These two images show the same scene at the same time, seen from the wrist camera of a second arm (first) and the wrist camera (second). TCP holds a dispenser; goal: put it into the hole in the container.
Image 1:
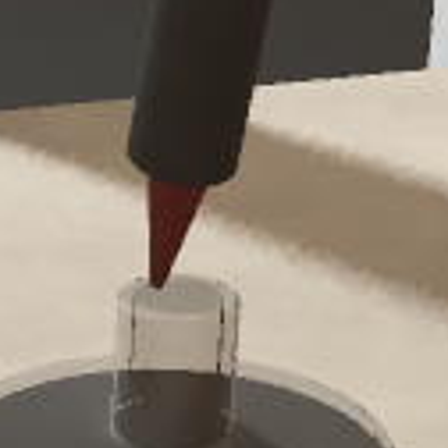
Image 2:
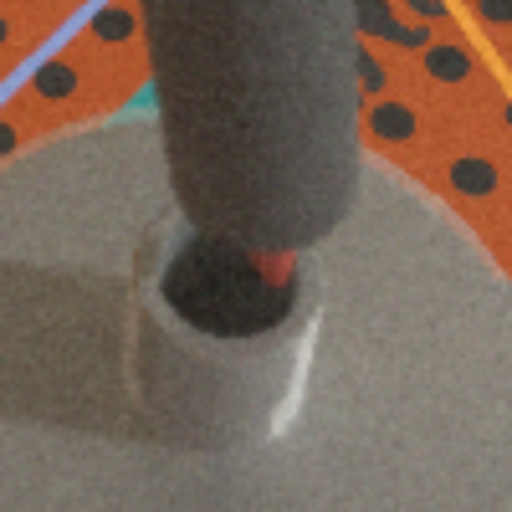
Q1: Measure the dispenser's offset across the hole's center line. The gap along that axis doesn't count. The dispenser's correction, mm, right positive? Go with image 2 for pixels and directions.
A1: -4.1 mm
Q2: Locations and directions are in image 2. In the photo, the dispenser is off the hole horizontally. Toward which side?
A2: The right side
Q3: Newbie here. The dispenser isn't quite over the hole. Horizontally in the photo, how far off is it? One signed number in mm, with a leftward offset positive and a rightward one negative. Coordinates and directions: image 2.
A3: -4.1 mm
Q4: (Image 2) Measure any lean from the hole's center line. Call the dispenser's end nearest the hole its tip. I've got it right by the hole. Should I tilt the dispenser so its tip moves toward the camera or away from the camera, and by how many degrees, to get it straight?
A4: Tip toward the camera, 3°
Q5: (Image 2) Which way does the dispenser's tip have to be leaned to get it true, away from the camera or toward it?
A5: Toward
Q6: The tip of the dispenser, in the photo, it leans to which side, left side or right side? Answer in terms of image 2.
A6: right
